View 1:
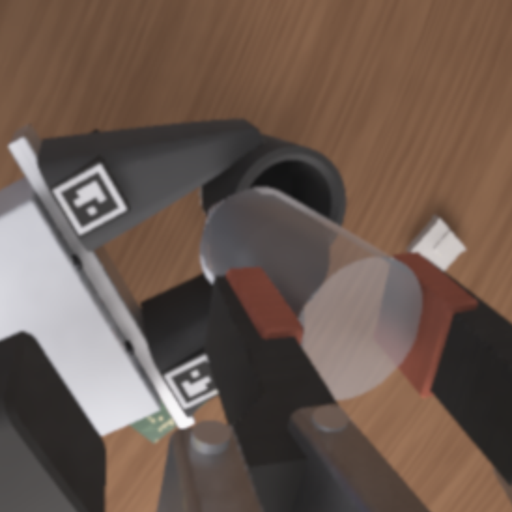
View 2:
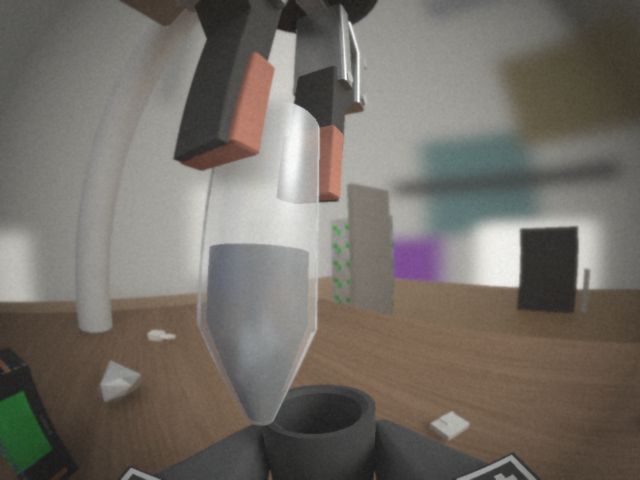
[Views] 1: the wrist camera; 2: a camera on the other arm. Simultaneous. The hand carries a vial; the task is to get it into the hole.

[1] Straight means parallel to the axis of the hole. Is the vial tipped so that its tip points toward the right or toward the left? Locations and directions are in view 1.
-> Its tip points toward the left.
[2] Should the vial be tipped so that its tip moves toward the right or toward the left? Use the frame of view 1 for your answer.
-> Its tip should move toward the right.
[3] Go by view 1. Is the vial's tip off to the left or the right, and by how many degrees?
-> The left, 4°
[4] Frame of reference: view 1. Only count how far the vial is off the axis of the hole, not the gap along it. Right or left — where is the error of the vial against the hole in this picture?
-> Left
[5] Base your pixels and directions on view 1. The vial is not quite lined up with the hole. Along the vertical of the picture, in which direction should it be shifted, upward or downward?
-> Downward
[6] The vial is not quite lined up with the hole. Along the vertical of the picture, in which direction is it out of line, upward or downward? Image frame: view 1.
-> Upward
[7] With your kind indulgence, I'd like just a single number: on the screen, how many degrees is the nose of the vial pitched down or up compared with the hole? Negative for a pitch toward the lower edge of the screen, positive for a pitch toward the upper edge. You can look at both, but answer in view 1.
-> +3°
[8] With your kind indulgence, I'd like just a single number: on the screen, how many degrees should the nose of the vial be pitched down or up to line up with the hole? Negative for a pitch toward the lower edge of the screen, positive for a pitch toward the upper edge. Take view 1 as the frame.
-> -3°
